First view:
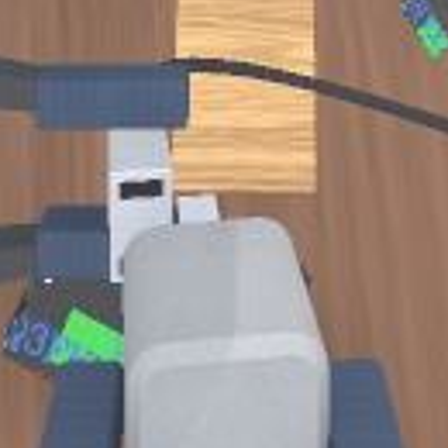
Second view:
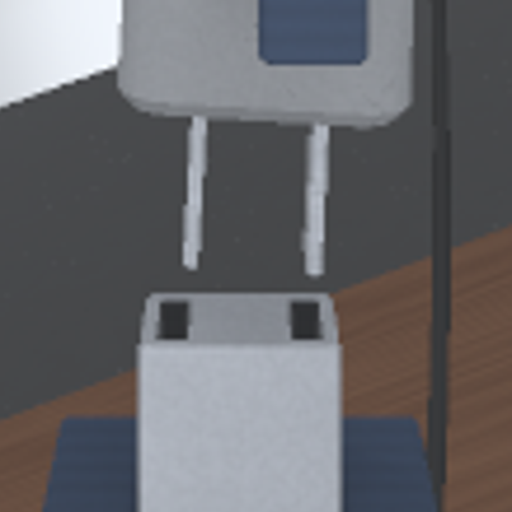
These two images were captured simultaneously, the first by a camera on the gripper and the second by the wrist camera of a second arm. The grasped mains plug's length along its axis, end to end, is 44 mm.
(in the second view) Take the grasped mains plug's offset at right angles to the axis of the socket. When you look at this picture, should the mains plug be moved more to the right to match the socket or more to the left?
left
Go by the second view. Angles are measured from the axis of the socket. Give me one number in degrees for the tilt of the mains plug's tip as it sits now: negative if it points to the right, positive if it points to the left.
+3.3°
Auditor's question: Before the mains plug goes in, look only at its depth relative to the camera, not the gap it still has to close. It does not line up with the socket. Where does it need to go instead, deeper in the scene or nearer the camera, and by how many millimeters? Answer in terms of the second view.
Nearer the camera, 9 mm
